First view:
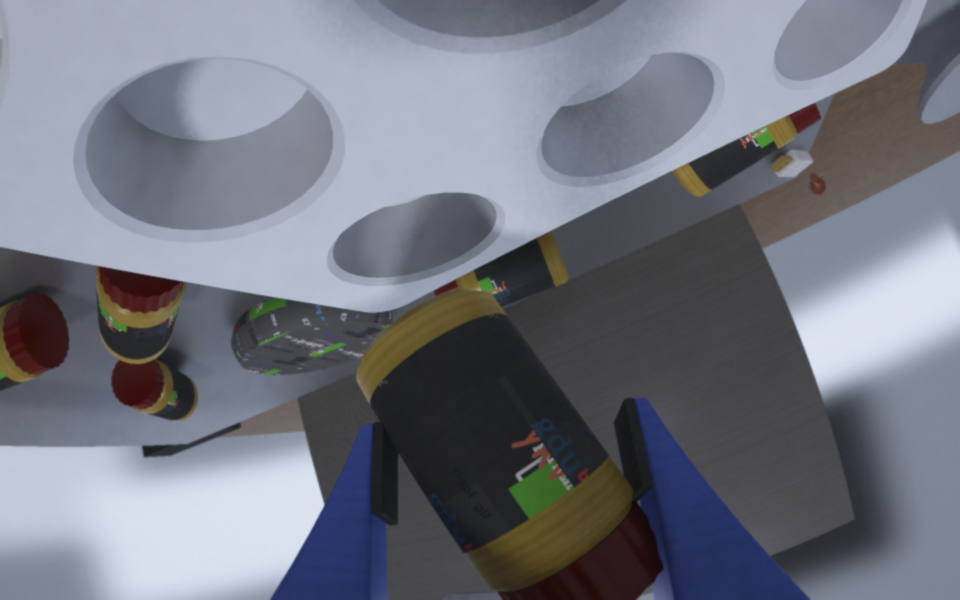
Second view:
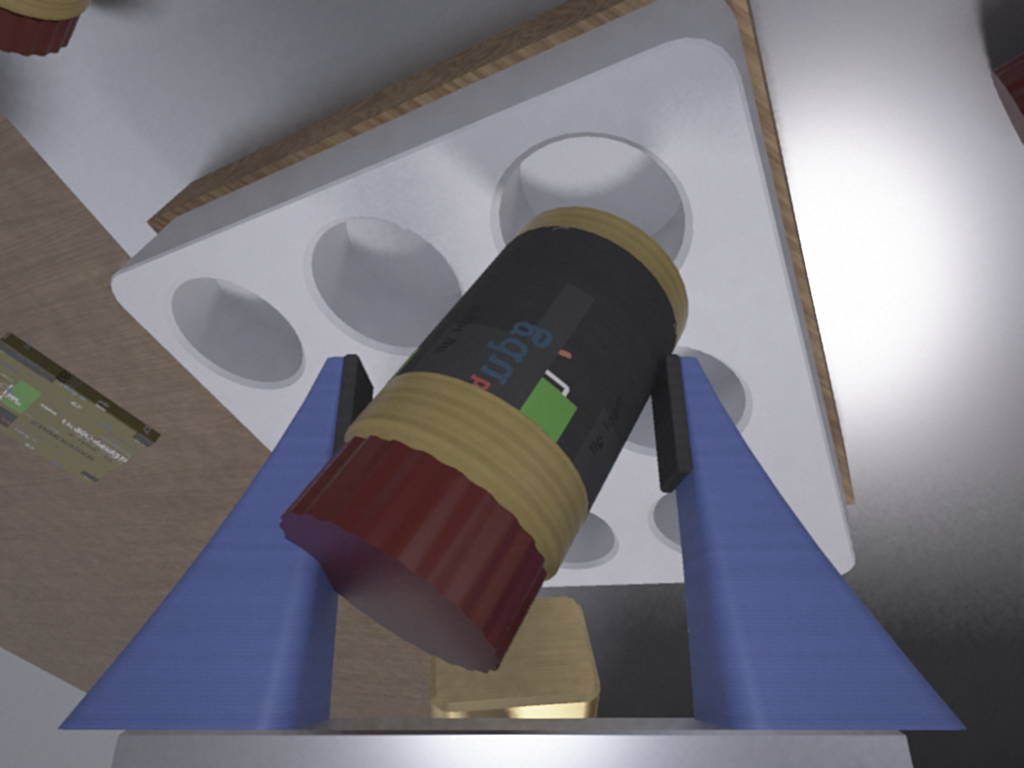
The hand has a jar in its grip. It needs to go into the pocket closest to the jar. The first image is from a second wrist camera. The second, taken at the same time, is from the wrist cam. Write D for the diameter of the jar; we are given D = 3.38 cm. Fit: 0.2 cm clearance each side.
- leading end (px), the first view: [422, 335]
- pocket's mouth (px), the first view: [417, 245]
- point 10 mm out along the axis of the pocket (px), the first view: [429, 286]
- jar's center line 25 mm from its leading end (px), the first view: [488, 434]
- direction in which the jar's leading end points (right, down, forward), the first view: [-0.55, -0.76, 0.34]
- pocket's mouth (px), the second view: [588, 231]
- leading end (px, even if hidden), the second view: [599, 285]
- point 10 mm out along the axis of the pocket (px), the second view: [581, 259]
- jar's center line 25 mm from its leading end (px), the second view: [534, 379]
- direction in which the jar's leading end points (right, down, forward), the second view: [0.48, -0.68, 0.56]
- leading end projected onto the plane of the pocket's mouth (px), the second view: [611, 226]
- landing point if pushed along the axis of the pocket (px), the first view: [400, 254]

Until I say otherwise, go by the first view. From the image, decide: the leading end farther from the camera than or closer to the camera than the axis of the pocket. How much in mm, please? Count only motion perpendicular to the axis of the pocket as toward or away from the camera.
2.0 mm farther

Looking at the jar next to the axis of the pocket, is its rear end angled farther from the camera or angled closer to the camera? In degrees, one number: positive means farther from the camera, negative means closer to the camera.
-6
